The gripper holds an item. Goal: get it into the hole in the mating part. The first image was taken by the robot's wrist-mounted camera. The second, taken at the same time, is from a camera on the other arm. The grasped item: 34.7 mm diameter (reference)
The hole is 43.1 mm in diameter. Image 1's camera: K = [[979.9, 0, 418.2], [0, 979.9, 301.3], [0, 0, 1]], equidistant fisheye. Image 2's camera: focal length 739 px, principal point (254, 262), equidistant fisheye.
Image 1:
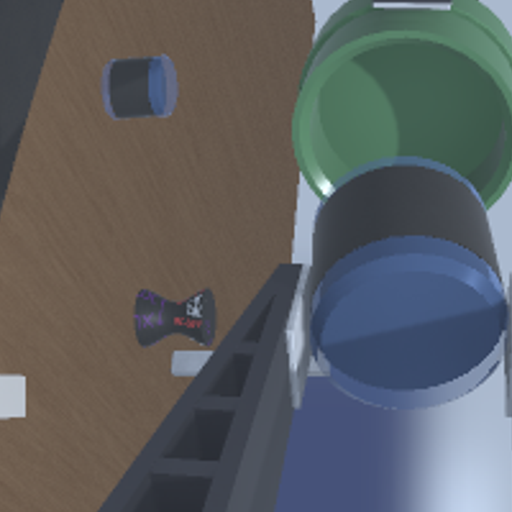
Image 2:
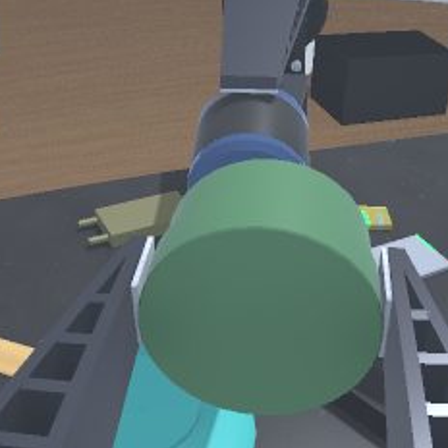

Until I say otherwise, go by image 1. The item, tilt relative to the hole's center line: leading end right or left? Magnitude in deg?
Left, 7°
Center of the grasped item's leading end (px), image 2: (248, 196)

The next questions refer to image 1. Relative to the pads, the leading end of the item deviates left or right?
Left
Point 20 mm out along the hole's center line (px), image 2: (273, 207)
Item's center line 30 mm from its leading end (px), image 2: (252, 137)
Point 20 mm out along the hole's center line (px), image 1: (400, 182)
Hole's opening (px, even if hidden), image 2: (268, 249)
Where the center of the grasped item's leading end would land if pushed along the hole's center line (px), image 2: (239, 246)
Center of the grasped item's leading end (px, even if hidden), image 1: (400, 227)
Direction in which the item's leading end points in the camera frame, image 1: [-0.07, -0.61, 0.79]

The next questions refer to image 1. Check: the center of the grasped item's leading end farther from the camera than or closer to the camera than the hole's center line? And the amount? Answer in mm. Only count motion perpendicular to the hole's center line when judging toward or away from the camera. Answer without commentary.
Farther, 7 mm

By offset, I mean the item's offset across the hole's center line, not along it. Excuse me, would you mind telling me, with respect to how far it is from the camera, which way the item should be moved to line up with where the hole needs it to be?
Nearer the camera
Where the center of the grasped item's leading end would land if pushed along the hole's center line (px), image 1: (408, 169)

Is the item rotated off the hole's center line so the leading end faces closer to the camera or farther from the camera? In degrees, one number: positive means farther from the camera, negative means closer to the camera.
-2

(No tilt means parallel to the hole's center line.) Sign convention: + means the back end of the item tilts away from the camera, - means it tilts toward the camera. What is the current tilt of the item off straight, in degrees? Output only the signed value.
+2
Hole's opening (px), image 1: (406, 139)

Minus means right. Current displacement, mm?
-1 mm

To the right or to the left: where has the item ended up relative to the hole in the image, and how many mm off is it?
To the right, 1 mm

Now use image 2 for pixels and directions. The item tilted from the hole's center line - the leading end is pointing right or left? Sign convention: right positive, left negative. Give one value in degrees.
3

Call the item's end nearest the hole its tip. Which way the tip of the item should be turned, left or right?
It should be turned to the left.
